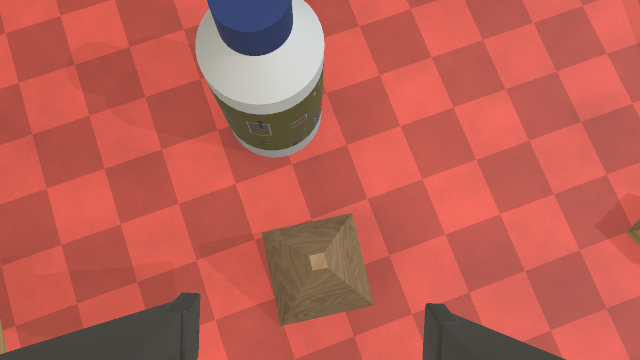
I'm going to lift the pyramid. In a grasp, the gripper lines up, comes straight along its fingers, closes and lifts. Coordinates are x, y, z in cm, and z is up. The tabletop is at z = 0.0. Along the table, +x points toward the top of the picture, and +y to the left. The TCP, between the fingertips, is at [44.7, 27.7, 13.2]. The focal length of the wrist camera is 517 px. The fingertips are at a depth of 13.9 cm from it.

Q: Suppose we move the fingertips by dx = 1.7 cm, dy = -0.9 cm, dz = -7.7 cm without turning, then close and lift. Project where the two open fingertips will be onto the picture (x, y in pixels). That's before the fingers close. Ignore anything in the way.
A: [261, 271] and [404, 277]

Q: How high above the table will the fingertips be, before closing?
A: 5.5 cm

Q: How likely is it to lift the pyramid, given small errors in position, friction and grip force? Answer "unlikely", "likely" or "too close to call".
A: likely
